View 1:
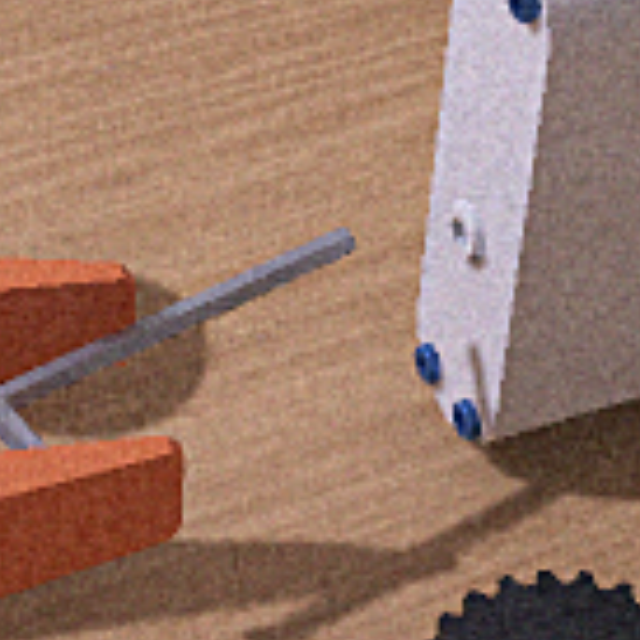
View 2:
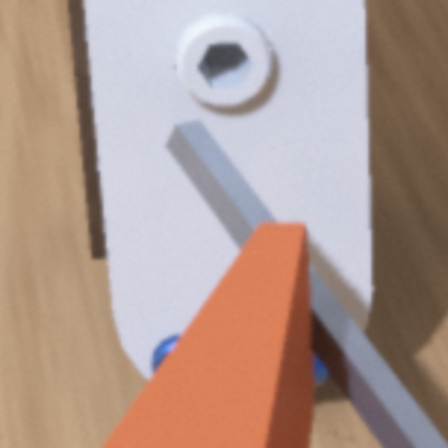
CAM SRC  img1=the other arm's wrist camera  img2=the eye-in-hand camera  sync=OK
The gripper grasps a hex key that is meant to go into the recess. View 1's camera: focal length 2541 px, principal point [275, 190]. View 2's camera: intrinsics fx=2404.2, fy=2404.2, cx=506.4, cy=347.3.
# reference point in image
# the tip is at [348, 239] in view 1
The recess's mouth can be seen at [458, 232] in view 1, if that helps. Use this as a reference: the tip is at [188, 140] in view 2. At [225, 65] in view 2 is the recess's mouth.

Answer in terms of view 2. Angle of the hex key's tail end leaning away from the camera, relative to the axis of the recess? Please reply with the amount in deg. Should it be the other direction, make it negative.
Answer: 1.7

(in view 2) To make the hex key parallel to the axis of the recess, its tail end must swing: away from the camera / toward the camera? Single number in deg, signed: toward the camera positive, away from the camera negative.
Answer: 1.7

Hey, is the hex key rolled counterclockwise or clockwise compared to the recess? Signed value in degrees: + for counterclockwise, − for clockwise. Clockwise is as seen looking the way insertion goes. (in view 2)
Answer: 0.3

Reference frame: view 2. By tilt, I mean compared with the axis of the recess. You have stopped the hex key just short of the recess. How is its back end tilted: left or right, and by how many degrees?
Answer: Right, 12.7°

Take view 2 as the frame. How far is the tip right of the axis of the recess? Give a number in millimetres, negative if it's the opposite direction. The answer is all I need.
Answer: -4

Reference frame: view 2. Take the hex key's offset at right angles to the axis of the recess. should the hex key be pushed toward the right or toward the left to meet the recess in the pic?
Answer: toward the right
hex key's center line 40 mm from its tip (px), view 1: [66, 371]
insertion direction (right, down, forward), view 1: [0.91, -0.23, 0.33]
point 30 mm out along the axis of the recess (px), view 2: [263, 242]
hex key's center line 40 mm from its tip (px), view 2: [384, 405]
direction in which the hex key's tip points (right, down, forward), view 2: [-0.40, -0.47, 0.79]
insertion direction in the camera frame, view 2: [-0.19, -0.50, 0.85]
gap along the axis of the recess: 13 mm
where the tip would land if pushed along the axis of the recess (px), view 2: [176, 70]
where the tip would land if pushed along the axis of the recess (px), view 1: [444, 214]
